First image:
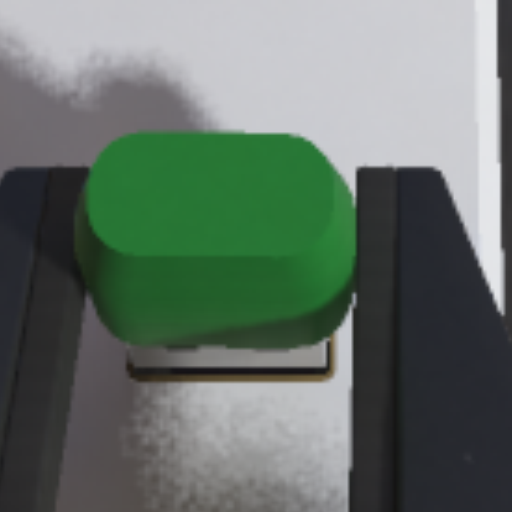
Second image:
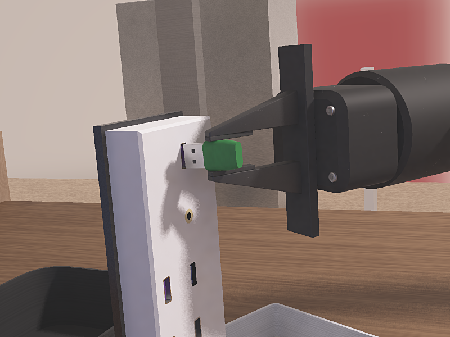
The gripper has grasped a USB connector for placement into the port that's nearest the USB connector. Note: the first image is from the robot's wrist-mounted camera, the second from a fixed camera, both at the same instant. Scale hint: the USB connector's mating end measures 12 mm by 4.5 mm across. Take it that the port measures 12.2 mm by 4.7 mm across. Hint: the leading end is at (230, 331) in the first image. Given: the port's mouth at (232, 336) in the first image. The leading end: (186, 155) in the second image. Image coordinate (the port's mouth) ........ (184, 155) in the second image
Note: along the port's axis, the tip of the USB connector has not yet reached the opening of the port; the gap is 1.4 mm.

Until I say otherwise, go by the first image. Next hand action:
It's lined up and straight, so push it straight in.
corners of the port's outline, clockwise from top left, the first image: (137, 298), (330, 298), (329, 375), (132, 375)
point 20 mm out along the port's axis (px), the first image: (209, 249)
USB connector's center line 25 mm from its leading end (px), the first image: (214, 220)
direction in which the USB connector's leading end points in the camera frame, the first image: [-0.03, 0.48, 0.87]
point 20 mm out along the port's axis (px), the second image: (218, 156)
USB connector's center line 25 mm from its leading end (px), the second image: (230, 155)
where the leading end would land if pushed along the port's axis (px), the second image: (184, 155)
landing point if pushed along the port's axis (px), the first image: (232, 336)
